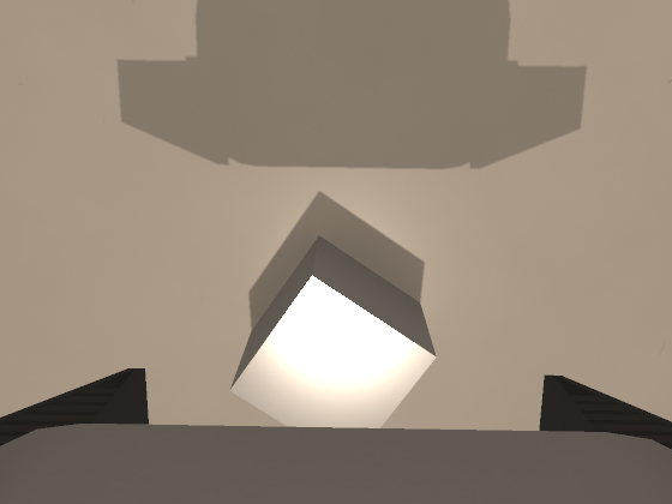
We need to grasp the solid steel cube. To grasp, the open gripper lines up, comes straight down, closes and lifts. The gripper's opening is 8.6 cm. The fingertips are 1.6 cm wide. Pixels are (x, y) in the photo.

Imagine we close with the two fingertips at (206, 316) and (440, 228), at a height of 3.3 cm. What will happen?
It slips out as the fingers close.
